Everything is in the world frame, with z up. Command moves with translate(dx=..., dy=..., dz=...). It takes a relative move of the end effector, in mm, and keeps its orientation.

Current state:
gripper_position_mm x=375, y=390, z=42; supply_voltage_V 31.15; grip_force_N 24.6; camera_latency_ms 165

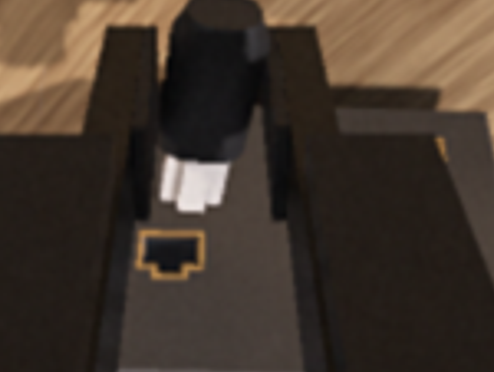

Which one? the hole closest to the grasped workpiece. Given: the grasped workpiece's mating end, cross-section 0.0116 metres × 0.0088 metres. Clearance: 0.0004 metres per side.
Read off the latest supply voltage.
31.15 V

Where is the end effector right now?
x=375, y=390, z=42
